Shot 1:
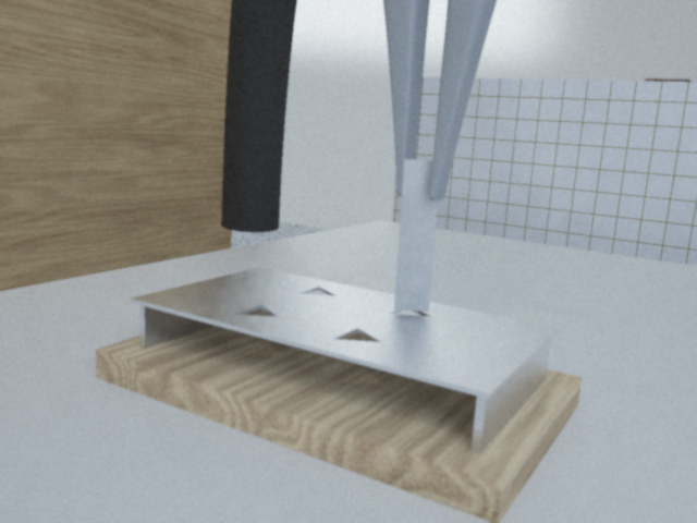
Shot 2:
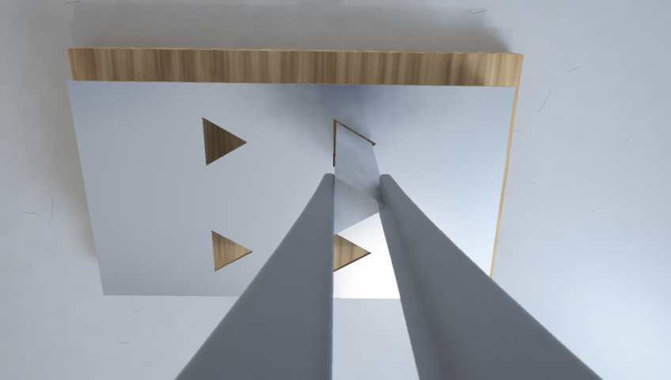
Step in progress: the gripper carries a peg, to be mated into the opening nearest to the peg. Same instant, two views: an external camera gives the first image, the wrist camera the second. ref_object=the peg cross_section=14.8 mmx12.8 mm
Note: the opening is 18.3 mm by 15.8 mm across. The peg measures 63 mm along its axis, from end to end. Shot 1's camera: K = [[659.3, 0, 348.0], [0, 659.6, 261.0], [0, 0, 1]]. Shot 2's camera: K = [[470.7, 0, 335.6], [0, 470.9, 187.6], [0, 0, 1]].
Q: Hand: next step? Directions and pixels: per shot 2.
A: It's lined up and straight, so slide it straight in.
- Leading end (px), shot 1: (410, 307)
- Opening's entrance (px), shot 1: (409, 311)
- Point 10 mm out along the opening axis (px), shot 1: (411, 288)
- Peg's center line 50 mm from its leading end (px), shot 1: (419, 191)
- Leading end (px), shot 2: (348, 142)
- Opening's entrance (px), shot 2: (347, 143)
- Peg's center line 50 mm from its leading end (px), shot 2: (351, 188)
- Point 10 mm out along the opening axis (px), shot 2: (348, 150)
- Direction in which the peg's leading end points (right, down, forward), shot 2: [0.01, -0.33, 0.94]
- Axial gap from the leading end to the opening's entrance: 0.0015 m
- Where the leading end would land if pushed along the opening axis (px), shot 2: (347, 141)
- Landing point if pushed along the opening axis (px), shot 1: (410, 311)
